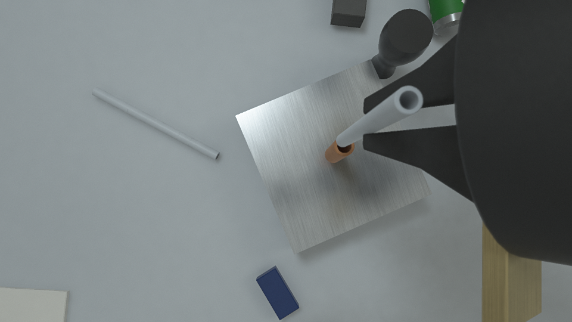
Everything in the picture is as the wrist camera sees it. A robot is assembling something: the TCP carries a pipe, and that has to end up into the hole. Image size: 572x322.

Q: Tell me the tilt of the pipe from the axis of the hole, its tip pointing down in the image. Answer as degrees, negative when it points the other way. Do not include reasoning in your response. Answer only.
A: -3

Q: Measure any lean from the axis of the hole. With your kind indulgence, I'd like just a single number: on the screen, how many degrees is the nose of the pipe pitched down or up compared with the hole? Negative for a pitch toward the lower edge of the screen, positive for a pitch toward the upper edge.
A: +3°

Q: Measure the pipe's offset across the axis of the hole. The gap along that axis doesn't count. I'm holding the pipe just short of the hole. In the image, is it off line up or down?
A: up

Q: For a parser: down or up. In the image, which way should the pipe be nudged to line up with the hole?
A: down

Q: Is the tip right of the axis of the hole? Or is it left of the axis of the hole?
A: Left

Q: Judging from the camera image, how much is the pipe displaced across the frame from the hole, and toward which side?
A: 1.7 mm toward the left
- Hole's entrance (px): (344, 145)
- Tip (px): (342, 140)
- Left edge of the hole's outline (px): (337, 145)
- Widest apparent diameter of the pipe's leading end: 13 px
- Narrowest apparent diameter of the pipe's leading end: 13 px
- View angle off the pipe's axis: 10 degrees
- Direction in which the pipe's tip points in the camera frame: [0.00, 0.04, 1.00]

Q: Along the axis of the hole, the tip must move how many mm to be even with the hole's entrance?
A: Can't tell exactly when looking along the axis: about 0 to 20 mm. A side view would help.
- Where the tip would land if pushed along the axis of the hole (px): (341, 141)
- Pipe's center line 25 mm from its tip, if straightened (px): (351, 133)
